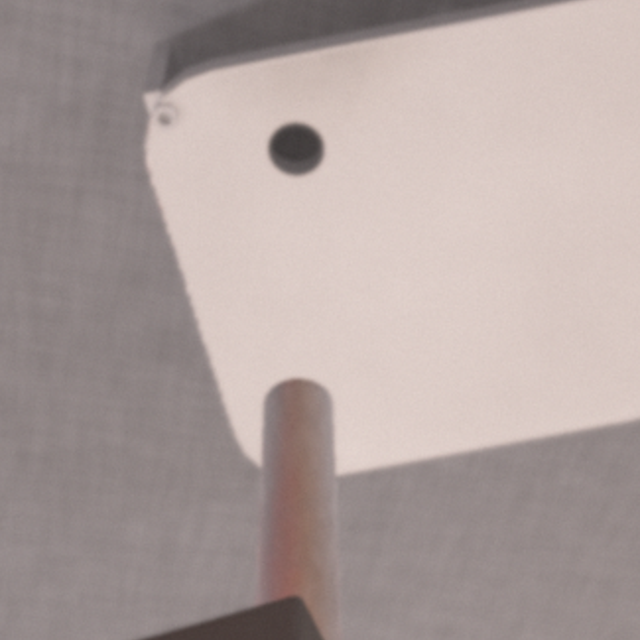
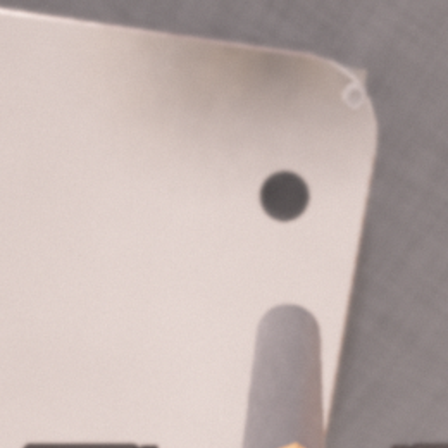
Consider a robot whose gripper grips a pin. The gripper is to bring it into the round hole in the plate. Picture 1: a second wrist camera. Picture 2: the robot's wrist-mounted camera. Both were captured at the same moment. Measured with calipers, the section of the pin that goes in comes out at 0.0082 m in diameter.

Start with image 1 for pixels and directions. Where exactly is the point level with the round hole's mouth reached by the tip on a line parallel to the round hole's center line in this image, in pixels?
[289, 152]
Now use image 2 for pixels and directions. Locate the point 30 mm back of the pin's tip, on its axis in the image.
[283, 437]
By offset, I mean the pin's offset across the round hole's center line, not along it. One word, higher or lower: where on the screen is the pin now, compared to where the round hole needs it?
higher
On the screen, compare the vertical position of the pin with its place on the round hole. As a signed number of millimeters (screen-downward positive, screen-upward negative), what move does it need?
+1 mm
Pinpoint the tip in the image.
[288, 335]
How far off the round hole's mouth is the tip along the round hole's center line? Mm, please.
71 mm
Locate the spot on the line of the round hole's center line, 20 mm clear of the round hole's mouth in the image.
[285, 227]
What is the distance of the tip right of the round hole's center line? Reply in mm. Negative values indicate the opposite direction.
0
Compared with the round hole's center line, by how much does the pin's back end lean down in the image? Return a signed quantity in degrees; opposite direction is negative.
-2
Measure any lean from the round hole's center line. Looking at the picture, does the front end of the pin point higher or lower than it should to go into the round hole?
lower
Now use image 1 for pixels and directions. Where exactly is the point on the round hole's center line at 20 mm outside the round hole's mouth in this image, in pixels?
[298, 204]
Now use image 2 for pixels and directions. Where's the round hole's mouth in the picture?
[284, 196]
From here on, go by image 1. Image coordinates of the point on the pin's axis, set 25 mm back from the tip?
[298, 558]
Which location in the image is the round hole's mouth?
[296, 149]
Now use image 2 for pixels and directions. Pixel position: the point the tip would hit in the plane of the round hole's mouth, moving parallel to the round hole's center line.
[284, 190]
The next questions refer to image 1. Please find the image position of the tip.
[298, 406]
